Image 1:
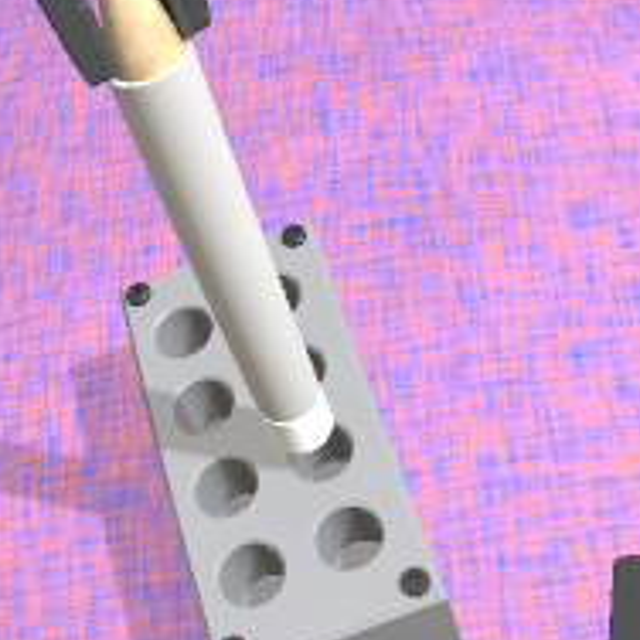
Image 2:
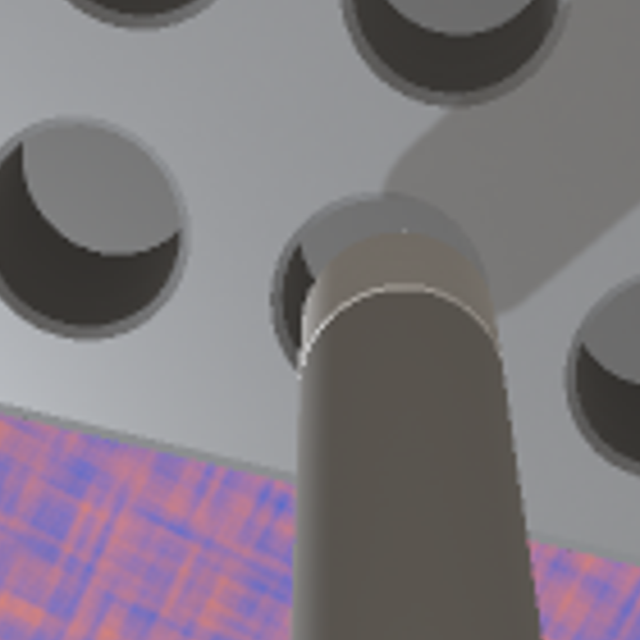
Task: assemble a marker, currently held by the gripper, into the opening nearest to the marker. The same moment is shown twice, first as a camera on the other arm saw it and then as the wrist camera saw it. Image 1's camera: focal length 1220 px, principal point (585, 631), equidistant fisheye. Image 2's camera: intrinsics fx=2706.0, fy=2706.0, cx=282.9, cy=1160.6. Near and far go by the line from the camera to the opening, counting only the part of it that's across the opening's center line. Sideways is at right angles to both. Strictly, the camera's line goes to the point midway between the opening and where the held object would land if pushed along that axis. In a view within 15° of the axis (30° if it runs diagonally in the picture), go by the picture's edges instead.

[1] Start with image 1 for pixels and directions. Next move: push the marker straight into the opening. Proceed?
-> Not yet. Swing the marker's rear end 3° closer to the camera, pivoting on its leading end. Shift the marker 1 mm right and 2 mm closer to the camera. Then guide it straight in.
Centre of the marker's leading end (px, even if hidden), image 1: (302, 428)
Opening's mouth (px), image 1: (318, 450)
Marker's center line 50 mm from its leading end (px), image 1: (245, 296)
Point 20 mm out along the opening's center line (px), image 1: (300, 408)
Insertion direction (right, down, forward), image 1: [0.01, 0.33, 0.94]
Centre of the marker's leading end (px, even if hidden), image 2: (398, 326)
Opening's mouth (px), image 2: (379, 303)
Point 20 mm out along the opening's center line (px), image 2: (367, 387)
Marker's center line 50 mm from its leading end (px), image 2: (413, 595)
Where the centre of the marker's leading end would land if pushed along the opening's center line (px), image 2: (402, 290)
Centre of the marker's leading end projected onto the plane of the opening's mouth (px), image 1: (311, 447)
